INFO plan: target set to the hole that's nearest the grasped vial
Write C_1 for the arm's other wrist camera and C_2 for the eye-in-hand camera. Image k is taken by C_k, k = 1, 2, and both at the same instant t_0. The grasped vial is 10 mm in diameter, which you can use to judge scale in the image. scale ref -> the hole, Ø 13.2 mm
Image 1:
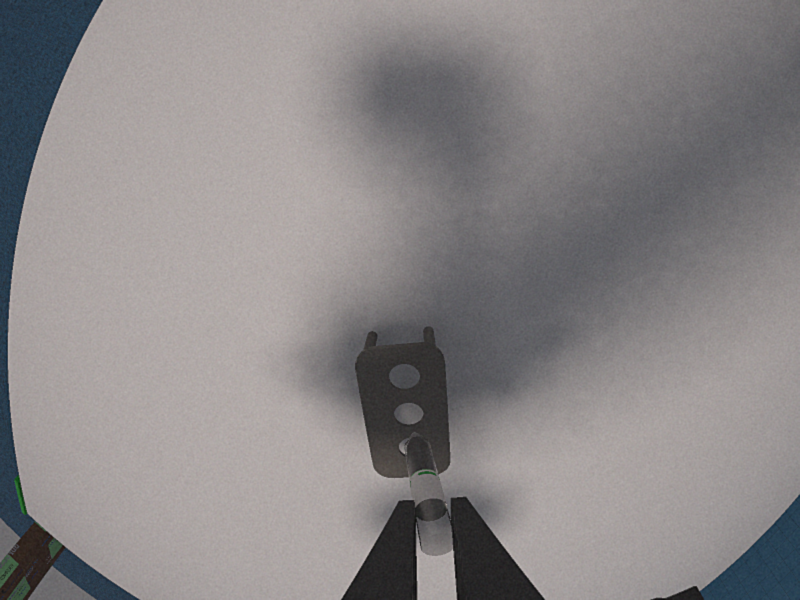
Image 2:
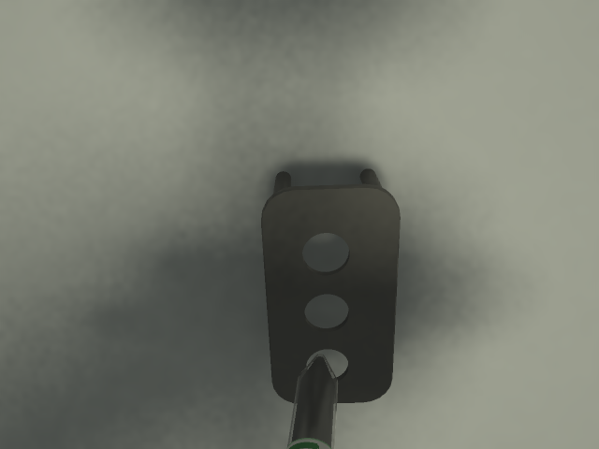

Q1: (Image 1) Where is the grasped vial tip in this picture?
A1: [414, 434]

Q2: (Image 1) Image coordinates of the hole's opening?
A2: [408, 415]

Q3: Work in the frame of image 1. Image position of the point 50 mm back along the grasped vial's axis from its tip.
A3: [433, 522]

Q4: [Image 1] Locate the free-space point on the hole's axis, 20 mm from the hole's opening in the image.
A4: [408, 443]

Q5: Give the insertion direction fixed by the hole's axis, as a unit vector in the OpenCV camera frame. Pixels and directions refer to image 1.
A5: [0.02, -0.29, 0.96]

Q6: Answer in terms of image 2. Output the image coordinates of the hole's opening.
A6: [326, 313]

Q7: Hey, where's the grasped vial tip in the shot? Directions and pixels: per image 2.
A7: [320, 357]

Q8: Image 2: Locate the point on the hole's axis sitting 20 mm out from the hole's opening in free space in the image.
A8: [330, 356]

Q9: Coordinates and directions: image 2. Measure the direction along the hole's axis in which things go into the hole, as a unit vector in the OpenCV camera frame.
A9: [0.00, -0.38, 0.92]

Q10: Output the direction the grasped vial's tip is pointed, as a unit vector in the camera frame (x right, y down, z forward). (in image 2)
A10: [0.11, -0.45, 0.89]

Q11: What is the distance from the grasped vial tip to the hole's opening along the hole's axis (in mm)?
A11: 17.4 mm

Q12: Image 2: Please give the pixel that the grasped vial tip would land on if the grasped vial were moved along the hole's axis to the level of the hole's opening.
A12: [318, 319]

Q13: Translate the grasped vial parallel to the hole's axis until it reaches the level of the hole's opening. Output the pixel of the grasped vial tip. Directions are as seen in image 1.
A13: [414, 410]

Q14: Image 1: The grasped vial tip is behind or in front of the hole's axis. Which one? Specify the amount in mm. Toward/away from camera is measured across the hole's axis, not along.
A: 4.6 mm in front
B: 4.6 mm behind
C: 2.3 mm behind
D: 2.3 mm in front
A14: D

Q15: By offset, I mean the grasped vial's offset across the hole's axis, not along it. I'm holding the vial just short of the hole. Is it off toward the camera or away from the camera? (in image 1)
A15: It's off toward the camera.

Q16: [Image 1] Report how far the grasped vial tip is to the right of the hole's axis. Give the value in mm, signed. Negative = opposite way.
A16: +2.4

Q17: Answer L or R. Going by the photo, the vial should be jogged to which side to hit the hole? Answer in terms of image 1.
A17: L

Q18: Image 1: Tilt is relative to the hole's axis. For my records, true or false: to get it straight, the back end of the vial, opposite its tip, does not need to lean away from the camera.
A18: False

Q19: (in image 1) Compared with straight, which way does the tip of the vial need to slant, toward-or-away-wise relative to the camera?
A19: Toward the camera

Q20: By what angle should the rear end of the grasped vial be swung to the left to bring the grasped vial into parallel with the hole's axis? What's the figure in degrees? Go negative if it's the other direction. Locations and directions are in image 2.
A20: -7

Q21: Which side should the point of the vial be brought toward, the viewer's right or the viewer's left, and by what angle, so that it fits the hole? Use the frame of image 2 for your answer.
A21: The viewer's left, 7°

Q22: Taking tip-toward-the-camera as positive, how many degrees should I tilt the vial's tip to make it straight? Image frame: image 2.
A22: -4 degrees
